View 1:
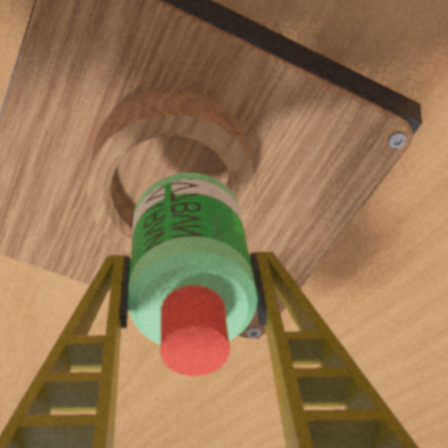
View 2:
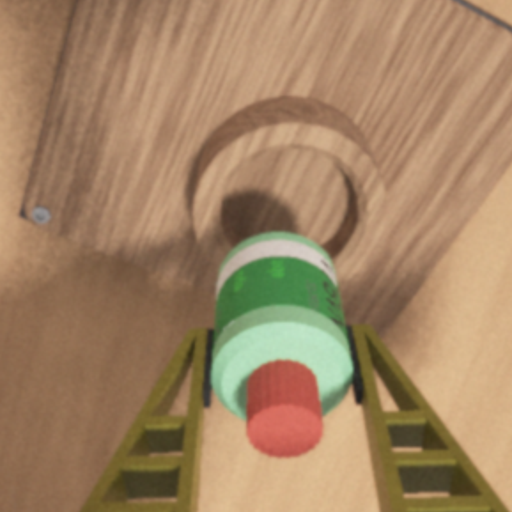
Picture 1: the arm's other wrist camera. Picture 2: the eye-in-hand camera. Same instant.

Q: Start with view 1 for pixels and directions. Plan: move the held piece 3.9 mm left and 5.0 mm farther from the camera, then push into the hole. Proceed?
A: Yes. It's already straight, so go ahead.
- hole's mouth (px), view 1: [171, 195]
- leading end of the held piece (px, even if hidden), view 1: [187, 216]
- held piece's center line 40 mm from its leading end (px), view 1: [193, 324]
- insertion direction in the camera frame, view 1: [0.00, -0.62, 0.78]
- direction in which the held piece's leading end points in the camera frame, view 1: [0.00, -0.61, 0.79]
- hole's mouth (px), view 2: [289, 219]
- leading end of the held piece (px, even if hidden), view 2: [276, 279]
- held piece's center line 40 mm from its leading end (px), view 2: [283, 401]
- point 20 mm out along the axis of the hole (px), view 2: [293, 262]
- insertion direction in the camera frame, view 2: [0.00, -0.63, 0.78]
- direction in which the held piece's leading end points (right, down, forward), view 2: [0.00, -0.63, 0.77]
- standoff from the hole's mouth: 18.9 mm
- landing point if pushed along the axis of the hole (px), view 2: [274, 238]
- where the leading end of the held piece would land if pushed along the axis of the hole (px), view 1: [185, 178]
